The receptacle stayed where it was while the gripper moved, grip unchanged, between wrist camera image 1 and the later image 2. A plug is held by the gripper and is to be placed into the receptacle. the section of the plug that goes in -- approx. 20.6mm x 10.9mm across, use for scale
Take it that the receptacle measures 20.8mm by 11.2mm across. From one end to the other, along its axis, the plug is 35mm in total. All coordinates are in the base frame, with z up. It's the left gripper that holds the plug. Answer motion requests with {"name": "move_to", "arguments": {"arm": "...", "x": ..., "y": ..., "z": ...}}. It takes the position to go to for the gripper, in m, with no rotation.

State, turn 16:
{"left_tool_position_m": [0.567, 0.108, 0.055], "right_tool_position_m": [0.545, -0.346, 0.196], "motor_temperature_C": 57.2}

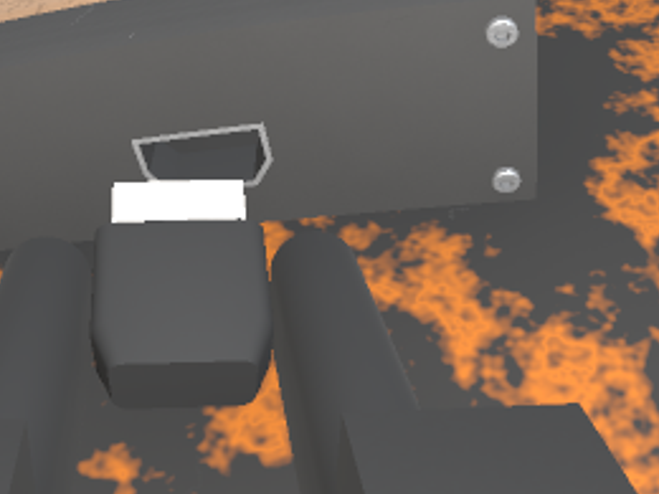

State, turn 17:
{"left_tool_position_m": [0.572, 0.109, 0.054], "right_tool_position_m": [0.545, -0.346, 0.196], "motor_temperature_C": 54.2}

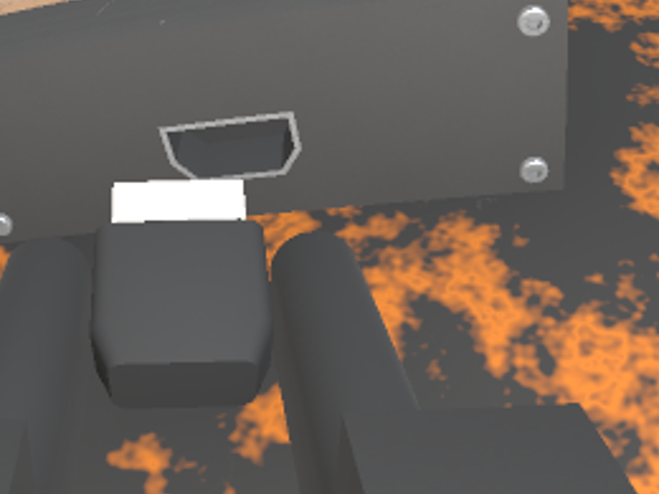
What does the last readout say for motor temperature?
54.2 C
